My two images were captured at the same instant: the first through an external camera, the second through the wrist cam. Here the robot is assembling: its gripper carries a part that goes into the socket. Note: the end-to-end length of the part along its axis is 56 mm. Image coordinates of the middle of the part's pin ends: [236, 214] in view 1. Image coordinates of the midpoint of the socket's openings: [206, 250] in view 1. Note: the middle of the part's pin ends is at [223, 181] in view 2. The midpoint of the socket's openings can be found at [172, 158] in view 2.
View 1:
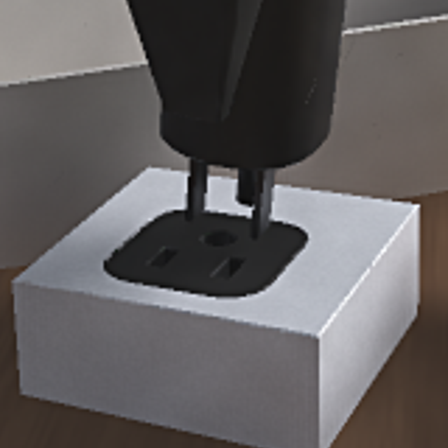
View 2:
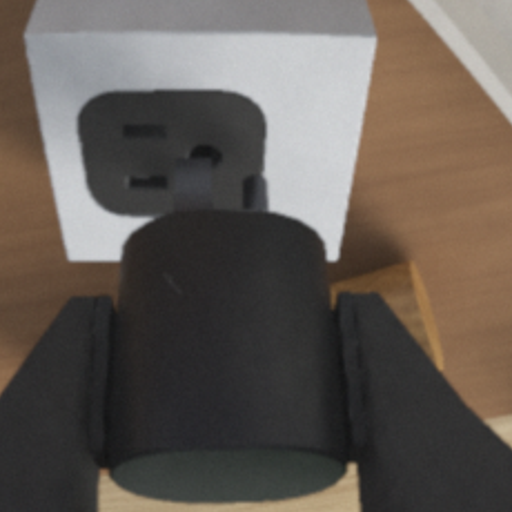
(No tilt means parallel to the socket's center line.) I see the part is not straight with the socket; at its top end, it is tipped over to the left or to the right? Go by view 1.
It is tipped to the right.

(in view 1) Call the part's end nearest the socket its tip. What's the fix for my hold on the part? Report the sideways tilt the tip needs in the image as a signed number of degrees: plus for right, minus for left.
6°

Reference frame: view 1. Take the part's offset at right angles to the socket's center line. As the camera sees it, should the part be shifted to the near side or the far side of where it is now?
the near side

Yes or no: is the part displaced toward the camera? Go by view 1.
No

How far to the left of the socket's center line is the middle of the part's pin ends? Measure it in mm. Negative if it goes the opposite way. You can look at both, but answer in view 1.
-5.7

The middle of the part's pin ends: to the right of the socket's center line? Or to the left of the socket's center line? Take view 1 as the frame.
Right
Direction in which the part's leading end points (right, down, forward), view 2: [-0.04, -0.82, 0.56]
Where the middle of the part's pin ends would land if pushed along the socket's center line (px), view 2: [222, 167]
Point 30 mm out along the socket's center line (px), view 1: [201, 95]
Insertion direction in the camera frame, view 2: [-0.05, -0.75, 0.66]
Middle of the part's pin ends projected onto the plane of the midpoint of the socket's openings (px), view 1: [237, 232]

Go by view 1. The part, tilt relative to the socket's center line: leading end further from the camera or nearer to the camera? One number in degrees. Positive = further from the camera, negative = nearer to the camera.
3
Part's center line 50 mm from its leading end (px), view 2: [227, 444]
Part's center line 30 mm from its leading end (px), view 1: [251, 63]

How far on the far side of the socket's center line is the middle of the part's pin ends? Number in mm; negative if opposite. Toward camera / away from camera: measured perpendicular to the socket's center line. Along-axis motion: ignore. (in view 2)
2.0

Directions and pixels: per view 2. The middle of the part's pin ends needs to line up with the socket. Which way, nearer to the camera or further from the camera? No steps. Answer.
Nearer
